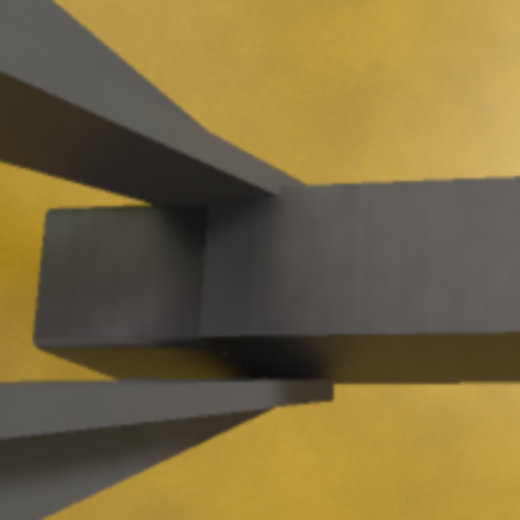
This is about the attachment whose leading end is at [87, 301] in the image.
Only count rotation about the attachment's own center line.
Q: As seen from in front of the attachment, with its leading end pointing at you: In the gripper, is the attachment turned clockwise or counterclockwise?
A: counterclockwise

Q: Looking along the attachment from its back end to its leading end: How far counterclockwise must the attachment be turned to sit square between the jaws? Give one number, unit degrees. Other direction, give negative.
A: 11

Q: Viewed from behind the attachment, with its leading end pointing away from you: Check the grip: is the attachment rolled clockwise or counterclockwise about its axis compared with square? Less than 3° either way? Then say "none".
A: clockwise
